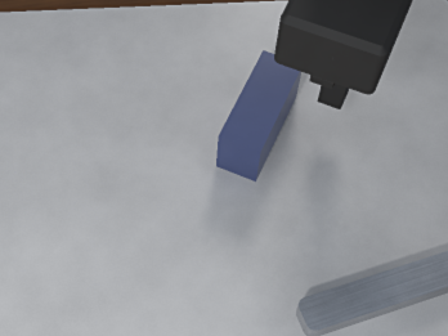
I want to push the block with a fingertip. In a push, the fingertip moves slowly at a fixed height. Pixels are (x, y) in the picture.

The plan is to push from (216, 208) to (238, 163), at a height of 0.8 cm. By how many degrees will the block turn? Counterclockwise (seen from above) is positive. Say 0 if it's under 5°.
0
